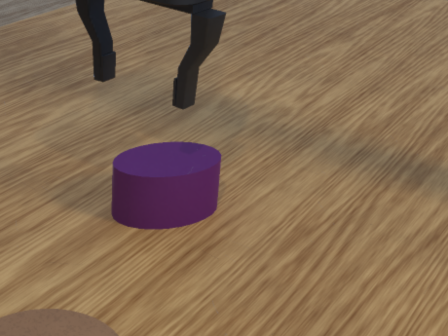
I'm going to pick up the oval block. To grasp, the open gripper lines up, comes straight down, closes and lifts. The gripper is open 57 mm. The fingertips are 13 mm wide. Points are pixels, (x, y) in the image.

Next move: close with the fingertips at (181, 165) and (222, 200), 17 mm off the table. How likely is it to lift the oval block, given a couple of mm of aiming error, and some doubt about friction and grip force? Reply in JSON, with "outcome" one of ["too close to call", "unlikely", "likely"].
{"outcome": "too close to call"}
